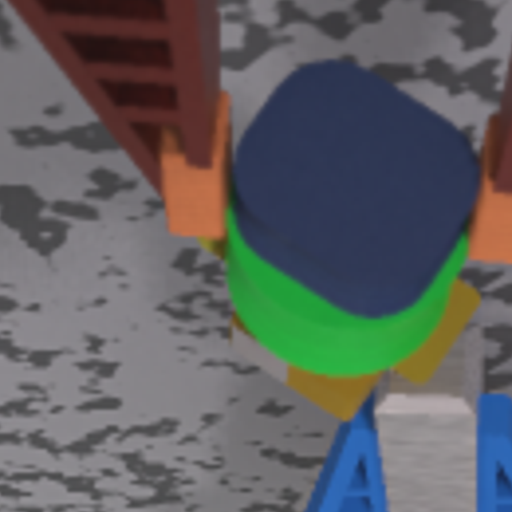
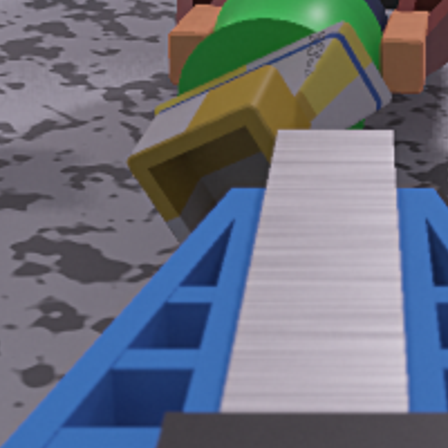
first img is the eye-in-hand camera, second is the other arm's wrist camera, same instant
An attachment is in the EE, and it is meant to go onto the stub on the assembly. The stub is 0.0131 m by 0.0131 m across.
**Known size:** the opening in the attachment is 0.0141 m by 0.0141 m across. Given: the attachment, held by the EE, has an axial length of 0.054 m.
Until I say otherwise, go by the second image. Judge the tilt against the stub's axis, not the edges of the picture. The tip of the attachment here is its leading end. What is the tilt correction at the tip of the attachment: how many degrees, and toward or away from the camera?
10° toward the camera
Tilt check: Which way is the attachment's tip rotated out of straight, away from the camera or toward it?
The tip is rotated 10° away from the camera.
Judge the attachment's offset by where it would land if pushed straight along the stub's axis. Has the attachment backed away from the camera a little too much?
Yes
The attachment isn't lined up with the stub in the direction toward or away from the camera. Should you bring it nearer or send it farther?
Nearer
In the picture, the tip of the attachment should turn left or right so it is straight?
right
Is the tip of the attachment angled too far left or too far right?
Too far left
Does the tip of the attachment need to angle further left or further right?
Further right
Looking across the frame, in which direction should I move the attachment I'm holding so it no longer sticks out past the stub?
To the right.
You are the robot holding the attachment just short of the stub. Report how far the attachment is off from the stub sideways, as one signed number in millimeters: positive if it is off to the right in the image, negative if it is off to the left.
-12.4 mm
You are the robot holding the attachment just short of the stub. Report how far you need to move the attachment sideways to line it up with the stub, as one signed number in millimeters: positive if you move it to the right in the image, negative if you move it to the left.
+12.4 mm
